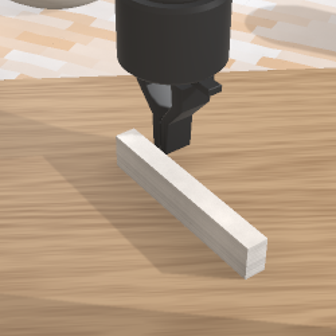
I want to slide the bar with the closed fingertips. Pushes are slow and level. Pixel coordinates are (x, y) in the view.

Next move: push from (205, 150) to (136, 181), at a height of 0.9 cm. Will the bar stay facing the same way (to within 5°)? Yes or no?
No
